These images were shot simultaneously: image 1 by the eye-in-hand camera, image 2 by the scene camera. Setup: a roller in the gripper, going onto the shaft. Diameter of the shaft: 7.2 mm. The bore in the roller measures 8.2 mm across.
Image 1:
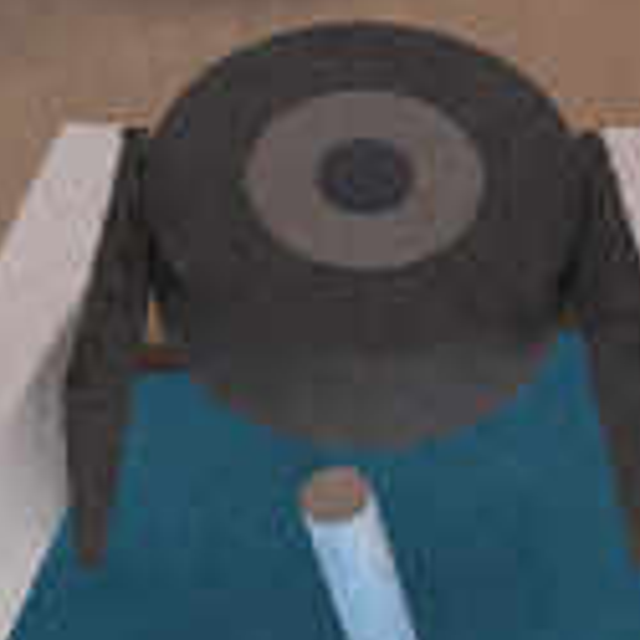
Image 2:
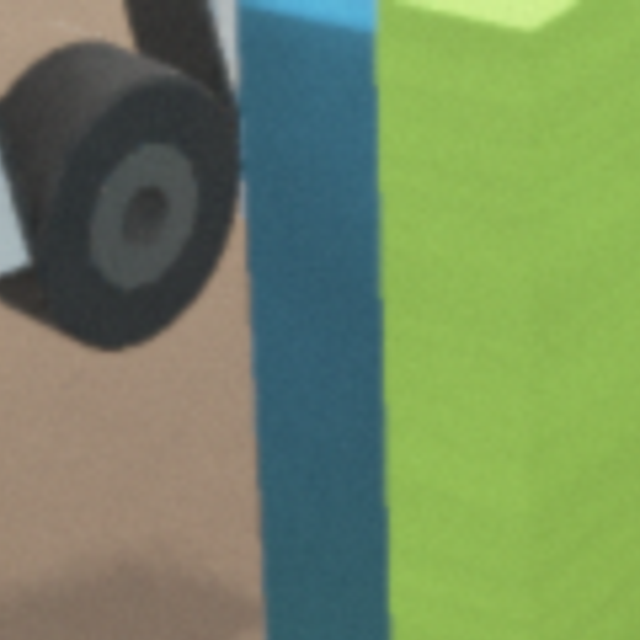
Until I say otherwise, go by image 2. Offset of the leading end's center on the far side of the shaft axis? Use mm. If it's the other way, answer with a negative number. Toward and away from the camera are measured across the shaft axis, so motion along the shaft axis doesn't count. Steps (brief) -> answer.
Image 2: leading end at (145, 217), shaft at (321, 290)
Image 1: leading end at (361, 280), shaft at (335, 495)
Let g be the gap along the axis, d the offset away from image 2's camera, and s the offset downward in image 2
s ≈ -3.5 mm
In image 2 it looks 23.5 mm out along the axis: 0.87 g - 0.5 d = 23.5
In image 1 it looks 7.7 mm across the axis (right is positive): 0.98 d - 0.2 s = 7.7
Solving: g = 31.1 mm, d = 7.1 mm
So: 7.1
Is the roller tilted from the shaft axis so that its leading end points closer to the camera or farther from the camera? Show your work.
Leading end at (145, 217)
10 mm back along its center line: (89, 190)
If it were straight, that would be at (79, 201)
The difference has a component of 6.1 px farther from the camera
At about 4.46 px/mm, that's 6.1 / 4.46 = 1.4 mm
Its back end leans asin(1.4 / 10) = 8° that way, so its leading end points closer to the camera
So: Closer
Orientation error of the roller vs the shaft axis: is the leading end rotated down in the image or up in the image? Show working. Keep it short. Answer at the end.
Leading end at (145, 217)
10 mm back along its center line: (89, 190)
If it were straight, that would be at (79, 201)
The difference has a component of 12.7 px up in the image
At about 8.08 px/mm, that's 12.7 / 8.08 = 1.6 mm
Its back end leans asin(1.6 / 10) = 9° that way, so its leading end points down in the image
So: Down
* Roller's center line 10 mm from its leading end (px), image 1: (364, 206)
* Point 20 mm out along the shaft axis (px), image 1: (296, 371)
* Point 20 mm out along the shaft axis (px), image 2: (184, 256)
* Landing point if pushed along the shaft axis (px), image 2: (356, 268)
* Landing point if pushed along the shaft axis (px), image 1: (415, 487)
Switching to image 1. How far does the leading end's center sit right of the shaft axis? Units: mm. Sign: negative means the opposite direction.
7.8
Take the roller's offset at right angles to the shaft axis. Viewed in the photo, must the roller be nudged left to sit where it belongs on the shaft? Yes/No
Yes
